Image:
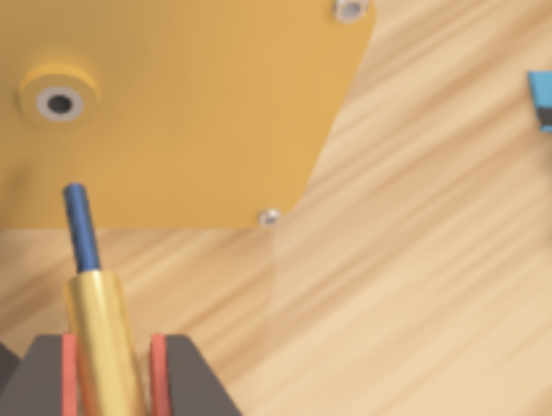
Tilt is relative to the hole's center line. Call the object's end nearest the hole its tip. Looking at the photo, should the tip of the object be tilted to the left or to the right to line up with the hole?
To the right.
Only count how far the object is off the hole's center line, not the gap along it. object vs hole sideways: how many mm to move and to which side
2.2 mm, left
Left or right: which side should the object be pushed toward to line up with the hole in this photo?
left
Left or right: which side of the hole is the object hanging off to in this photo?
right
